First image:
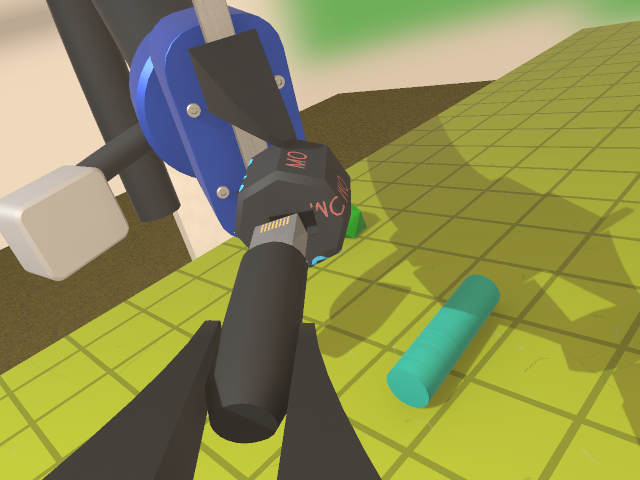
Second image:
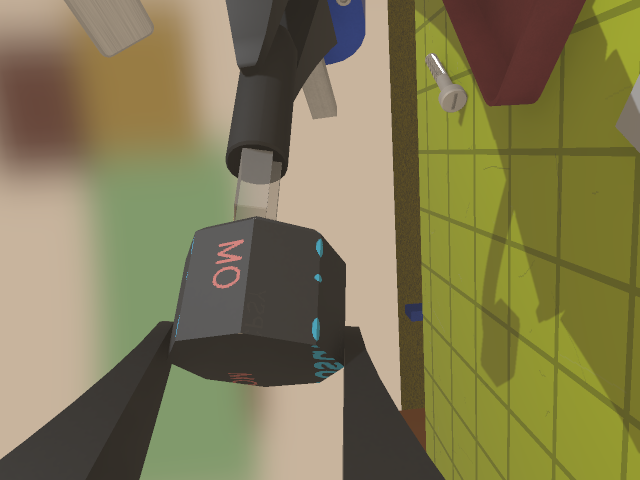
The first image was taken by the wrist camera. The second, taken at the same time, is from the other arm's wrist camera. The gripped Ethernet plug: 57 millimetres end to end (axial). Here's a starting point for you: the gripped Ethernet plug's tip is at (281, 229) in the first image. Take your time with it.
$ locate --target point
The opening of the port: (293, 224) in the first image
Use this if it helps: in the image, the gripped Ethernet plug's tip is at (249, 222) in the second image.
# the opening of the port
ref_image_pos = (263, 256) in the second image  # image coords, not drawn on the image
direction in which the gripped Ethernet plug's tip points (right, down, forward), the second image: [-0.04, 0.86, -0.50]
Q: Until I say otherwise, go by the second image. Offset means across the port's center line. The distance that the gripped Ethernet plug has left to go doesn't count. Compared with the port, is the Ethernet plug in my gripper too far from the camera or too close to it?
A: It's too close to the camera.
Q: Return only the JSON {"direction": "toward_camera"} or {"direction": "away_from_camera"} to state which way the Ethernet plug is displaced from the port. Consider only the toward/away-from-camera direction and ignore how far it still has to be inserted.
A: {"direction": "toward_camera"}
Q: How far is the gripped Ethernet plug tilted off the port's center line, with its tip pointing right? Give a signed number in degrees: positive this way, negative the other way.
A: 0
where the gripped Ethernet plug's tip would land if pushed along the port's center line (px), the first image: (284, 214)
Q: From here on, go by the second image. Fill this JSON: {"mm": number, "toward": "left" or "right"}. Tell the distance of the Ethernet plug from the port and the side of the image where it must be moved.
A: {"mm": 4, "toward": "right"}
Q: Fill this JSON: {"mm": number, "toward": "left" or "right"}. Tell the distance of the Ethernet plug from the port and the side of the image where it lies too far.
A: {"mm": 4, "toward": "left"}
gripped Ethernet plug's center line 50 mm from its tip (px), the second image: (270, 58)
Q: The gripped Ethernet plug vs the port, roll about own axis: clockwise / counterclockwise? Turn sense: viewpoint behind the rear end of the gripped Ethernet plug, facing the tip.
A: counterclockwise
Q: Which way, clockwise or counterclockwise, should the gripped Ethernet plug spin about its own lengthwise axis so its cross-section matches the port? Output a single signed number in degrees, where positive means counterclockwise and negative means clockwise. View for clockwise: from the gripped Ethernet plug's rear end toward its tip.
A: -11
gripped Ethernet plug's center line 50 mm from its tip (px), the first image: (250, 390)
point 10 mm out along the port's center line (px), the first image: (290, 246)
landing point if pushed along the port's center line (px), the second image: (245, 252)
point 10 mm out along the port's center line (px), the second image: (267, 215)
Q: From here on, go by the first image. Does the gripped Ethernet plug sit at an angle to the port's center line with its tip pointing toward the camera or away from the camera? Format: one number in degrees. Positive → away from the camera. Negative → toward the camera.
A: 0
